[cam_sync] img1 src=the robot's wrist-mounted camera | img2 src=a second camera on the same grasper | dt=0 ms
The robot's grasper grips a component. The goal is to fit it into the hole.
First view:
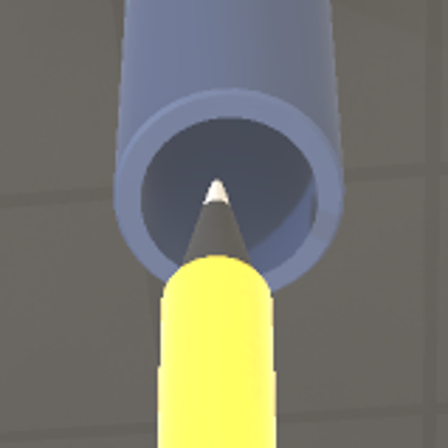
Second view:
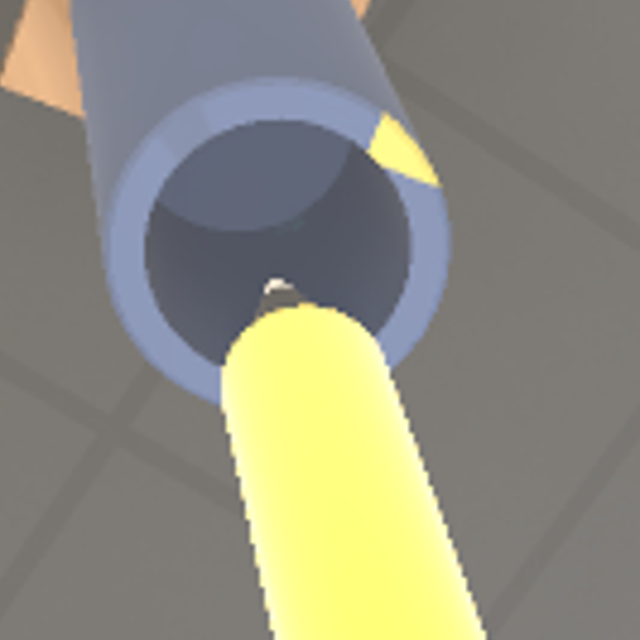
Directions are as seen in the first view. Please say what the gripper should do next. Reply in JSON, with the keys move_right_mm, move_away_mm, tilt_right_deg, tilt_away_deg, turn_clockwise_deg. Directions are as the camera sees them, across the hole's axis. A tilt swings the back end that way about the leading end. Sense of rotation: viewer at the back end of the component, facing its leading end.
{"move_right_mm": 1.2, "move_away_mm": 1.8, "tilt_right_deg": 0, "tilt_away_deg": 0, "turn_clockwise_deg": 0}
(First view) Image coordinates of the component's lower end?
(216, 185)
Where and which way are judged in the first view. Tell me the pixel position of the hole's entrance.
(229, 202)
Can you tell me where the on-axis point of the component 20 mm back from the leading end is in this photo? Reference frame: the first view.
(216, 313)
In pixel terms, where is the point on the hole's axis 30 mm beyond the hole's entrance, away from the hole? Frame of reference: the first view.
(230, 401)
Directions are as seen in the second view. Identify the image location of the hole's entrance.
(278, 251)
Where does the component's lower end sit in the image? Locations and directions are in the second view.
(275, 285)
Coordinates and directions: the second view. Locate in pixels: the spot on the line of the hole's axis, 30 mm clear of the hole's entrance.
(328, 416)
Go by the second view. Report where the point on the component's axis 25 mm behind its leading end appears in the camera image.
(315, 423)
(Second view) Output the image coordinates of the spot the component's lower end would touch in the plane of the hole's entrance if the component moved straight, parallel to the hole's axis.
(275, 284)
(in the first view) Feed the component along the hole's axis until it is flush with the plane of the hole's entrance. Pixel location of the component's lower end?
(216, 184)
